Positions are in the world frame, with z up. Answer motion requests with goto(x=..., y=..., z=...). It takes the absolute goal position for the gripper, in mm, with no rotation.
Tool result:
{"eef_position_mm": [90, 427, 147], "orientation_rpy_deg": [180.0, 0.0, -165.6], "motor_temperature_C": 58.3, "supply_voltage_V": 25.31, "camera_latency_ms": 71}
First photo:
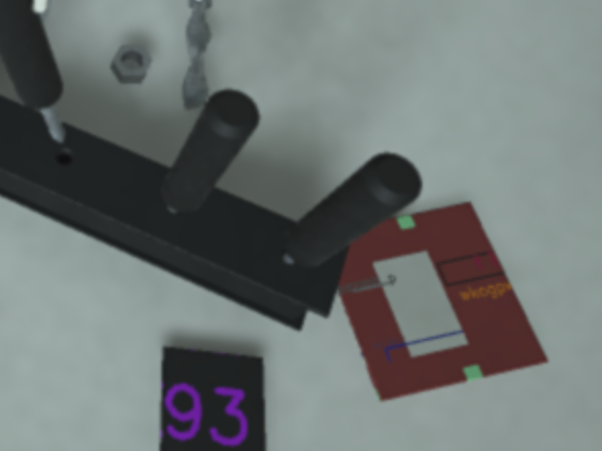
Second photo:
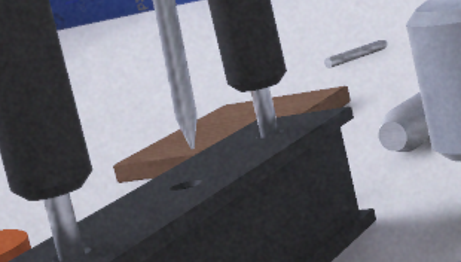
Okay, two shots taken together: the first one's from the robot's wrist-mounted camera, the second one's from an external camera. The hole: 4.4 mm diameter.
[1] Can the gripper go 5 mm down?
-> goto(x=90, y=427, z=142)
